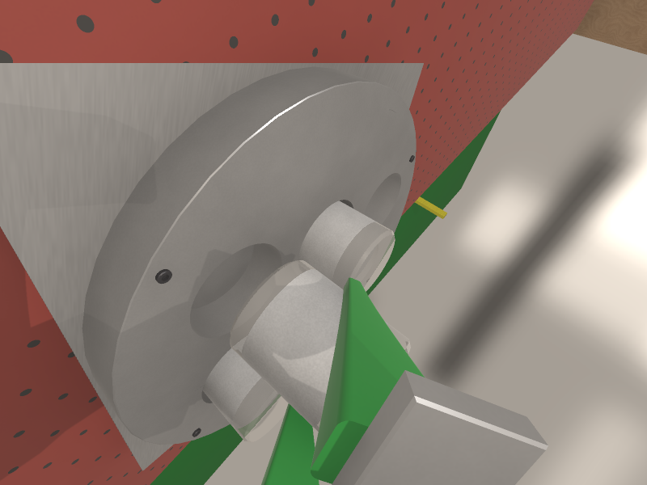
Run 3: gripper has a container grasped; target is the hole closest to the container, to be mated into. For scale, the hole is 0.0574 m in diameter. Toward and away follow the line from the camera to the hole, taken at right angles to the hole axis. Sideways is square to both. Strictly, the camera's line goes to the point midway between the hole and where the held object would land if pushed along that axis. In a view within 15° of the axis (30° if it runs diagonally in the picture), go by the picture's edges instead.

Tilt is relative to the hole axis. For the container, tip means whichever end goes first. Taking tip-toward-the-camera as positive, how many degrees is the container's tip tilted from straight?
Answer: 8 degrees
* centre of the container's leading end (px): (269, 302)

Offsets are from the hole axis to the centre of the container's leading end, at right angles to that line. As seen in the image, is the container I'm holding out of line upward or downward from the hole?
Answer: upward

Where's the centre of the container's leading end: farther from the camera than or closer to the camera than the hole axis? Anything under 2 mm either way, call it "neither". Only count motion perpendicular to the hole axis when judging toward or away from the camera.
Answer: closer

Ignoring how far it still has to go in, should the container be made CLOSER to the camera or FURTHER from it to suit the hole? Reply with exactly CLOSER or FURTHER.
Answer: FURTHER
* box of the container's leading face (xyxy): [230, 261, 302, 343]
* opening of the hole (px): (241, 291)
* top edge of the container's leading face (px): (301, 264)
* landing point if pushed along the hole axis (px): (242, 279)
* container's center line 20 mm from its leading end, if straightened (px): (299, 328)
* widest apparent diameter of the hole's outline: 117 px
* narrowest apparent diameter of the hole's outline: 59 px
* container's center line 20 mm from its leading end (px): (301, 328)
